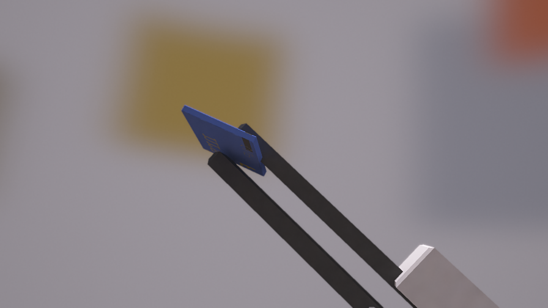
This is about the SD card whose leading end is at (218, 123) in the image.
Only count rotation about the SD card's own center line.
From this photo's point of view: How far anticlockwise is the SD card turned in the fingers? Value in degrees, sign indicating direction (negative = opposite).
19
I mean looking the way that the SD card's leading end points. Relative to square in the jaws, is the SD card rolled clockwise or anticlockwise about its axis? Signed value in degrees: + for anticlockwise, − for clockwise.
-19
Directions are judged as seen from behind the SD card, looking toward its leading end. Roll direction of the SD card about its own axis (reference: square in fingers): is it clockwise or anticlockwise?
Clockwise
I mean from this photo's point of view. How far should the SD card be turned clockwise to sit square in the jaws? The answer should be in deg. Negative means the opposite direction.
19
